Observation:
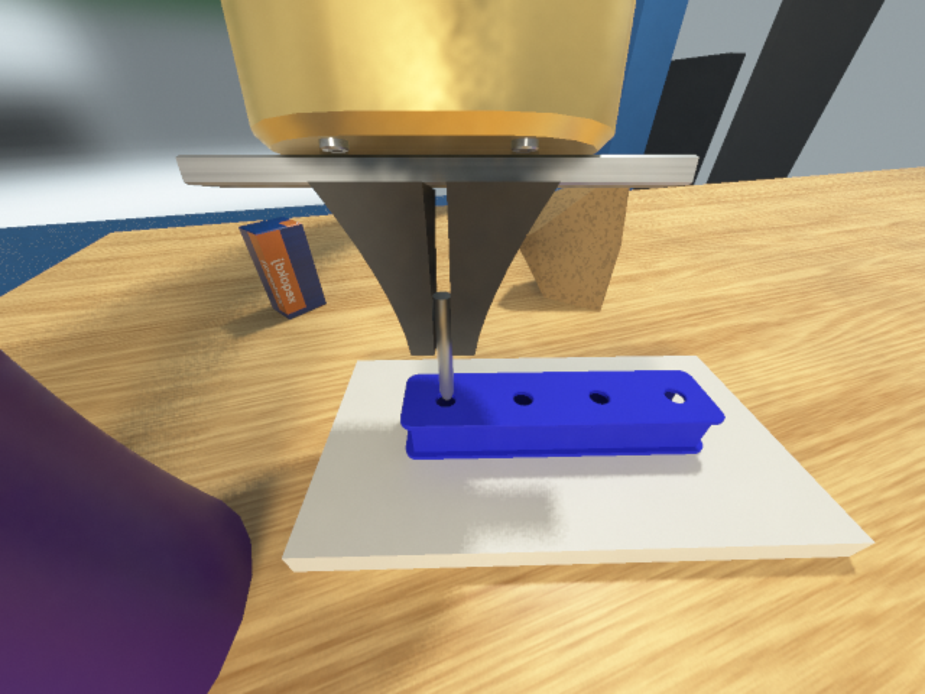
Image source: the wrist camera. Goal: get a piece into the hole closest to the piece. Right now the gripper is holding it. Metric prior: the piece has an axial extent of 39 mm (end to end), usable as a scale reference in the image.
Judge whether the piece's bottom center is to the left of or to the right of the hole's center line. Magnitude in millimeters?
Right, 0.5 mm
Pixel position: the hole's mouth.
(445, 399)
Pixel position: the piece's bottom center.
(447, 396)
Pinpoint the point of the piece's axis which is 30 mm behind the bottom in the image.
(443, 323)
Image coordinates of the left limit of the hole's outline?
(436, 399)
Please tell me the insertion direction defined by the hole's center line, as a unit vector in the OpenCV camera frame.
[0.00, 0.79, 0.62]
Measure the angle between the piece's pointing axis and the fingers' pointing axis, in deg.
14 degrees
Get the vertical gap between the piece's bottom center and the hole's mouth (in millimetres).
1.9 mm
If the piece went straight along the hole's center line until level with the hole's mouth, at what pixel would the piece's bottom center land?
(447, 399)
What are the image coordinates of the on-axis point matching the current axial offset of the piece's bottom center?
(445, 395)
